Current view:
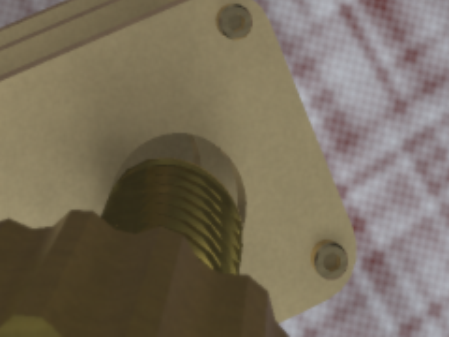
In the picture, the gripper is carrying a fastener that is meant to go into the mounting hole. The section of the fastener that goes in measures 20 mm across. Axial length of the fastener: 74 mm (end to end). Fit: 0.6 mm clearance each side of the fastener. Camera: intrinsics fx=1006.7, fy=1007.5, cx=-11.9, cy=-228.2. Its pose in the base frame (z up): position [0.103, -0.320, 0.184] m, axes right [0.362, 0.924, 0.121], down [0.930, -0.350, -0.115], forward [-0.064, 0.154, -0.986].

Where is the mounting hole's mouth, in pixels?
(178, 206)
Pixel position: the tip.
(174, 223)
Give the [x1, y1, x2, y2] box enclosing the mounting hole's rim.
[108, 133, 246, 281]
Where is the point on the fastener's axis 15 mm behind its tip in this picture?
(160, 272)
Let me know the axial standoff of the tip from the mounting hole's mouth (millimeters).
5.4
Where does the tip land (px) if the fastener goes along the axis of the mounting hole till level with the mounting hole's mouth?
(163, 211)
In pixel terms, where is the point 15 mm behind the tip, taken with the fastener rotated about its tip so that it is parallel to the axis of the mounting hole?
(209, 261)
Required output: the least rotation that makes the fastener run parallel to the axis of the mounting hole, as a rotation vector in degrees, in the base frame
[-25, 3, 0]
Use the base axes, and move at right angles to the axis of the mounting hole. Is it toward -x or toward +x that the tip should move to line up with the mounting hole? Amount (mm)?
0.2 mm +x
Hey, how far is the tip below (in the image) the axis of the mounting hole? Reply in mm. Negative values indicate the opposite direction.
0.7
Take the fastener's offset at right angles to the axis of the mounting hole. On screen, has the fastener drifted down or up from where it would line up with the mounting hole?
Down
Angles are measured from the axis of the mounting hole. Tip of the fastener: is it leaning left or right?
Right.
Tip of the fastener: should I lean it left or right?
Left.
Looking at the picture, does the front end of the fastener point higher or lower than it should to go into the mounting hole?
higher
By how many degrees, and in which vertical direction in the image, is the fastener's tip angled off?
6° up
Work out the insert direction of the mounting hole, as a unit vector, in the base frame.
[0.00, 0.00, -1.00]
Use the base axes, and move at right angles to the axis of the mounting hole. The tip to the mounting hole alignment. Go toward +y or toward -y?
+y
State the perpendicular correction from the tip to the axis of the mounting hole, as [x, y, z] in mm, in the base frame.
[0.2, 2.4, 0.0]
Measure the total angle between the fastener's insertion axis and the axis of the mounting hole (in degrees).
25
